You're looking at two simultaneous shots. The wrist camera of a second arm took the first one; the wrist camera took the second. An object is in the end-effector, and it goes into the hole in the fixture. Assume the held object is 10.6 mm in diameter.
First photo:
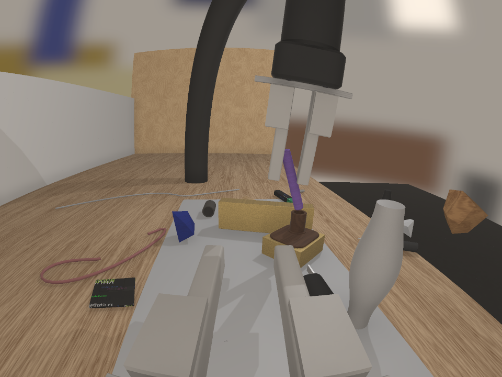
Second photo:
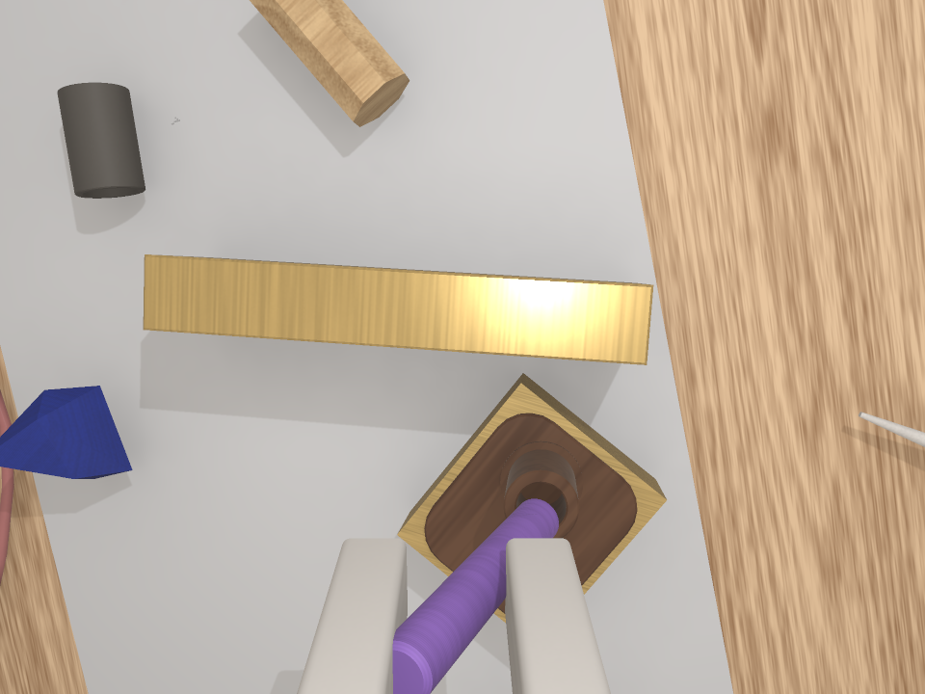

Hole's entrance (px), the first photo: (299, 212)
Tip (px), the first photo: (299, 208)
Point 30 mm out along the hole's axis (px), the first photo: (301, 186)
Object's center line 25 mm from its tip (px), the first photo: (294, 188)
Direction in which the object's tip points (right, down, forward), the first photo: [0.27, 0.92, 0.28]
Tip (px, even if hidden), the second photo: (538, 519)
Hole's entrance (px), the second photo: (541, 507)
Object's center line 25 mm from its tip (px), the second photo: (500, 561)
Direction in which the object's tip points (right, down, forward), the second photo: [0.40, -0.15, 0.90]
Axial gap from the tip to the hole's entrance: 4.7 mm
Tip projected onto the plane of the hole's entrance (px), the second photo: (538, 512)
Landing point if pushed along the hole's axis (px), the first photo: (298, 212)
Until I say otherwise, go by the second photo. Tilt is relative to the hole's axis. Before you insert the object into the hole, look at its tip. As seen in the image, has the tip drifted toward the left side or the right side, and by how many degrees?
The right side, 18 degrees
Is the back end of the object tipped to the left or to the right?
left
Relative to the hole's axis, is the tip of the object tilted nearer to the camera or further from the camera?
Nearer
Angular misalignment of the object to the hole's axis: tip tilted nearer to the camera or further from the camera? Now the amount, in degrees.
4 degrees nearer
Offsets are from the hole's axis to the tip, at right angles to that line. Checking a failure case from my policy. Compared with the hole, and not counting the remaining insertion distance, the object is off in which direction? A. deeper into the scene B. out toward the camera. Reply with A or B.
A
